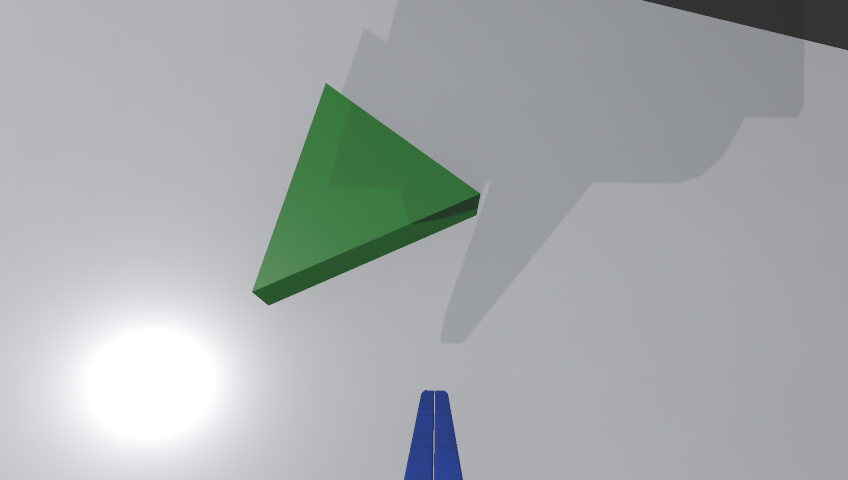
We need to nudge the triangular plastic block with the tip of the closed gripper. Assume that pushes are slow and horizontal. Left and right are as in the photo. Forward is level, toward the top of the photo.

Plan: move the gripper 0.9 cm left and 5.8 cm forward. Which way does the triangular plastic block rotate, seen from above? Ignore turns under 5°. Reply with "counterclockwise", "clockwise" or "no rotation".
counterclockwise

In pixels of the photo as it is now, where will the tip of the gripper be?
(403, 198)

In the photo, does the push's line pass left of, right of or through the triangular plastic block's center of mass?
Right of it
